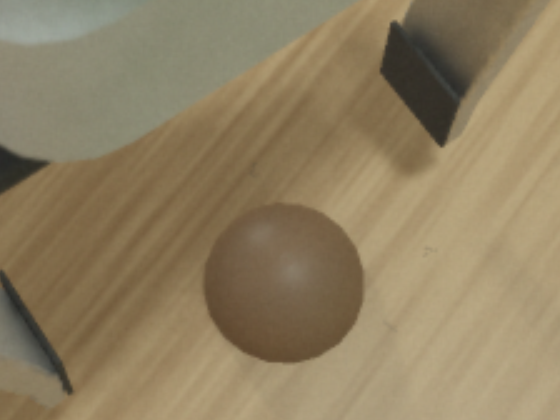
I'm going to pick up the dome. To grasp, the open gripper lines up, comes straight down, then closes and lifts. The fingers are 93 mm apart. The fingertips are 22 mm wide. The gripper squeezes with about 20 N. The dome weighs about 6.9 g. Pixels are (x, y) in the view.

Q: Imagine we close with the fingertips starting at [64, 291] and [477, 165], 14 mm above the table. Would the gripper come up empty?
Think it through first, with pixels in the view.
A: Way in: clear.
The fingers overlap it by 4 mm from their tips.
They meet a corner or a slope.
That's too steep for friction to hold.
Answer: Yes
